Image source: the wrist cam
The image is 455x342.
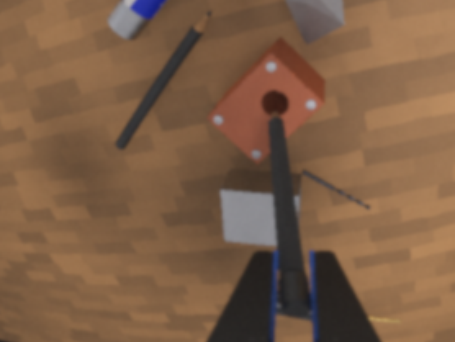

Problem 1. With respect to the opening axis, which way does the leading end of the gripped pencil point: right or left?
left
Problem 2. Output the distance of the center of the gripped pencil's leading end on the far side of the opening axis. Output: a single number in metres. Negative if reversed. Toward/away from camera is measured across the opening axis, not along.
0.004
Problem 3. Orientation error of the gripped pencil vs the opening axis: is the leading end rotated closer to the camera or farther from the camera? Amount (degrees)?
1.2° closer
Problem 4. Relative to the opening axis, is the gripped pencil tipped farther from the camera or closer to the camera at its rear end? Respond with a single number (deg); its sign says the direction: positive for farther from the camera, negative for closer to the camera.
1.2
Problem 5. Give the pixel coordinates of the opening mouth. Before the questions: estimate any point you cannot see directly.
(275, 103)
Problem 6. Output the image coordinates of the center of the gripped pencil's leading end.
(274, 110)
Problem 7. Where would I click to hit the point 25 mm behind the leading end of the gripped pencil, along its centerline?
(277, 132)
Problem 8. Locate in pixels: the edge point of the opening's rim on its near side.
(279, 90)
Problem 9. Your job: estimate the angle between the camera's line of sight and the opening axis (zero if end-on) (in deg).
21.8
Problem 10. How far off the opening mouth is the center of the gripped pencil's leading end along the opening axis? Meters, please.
Hard to tell at this size: roughly 0.000 to 0.005 m. A closer look would help.
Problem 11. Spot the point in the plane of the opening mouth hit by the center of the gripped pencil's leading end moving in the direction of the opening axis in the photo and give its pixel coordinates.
(275, 109)
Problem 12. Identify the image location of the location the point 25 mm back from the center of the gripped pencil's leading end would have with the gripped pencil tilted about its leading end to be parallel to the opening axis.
(268, 128)
